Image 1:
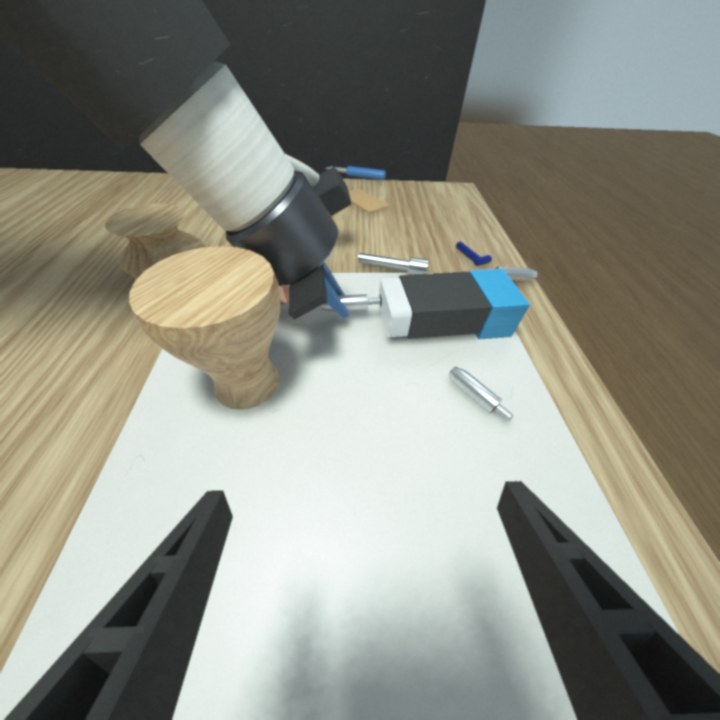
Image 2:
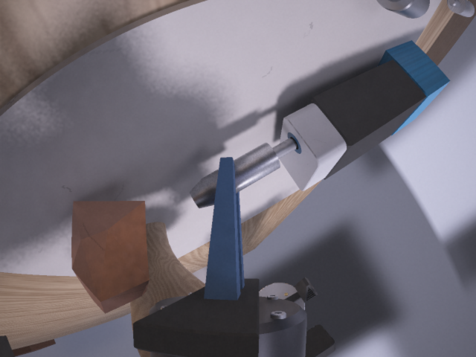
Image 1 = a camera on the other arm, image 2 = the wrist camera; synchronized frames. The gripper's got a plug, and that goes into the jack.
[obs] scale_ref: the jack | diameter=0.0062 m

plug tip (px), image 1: [380, 300]
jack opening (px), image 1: [380, 300]
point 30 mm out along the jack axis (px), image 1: [343, 302]
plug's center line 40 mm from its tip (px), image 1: [330, 303]
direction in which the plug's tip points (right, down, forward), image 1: [0.99, -0.08, 0.11]
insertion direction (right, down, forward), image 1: [0.99, -0.08, 0.11]
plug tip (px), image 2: [293, 143]
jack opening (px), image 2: [294, 143]
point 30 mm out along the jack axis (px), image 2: [233, 178]
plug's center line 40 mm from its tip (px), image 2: [211, 190]
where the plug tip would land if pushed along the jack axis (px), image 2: [294, 142]
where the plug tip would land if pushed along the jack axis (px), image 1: [380, 300]
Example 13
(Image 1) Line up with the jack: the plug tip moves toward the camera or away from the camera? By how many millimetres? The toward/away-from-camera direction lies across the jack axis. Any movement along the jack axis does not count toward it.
toward, 0.1 mm
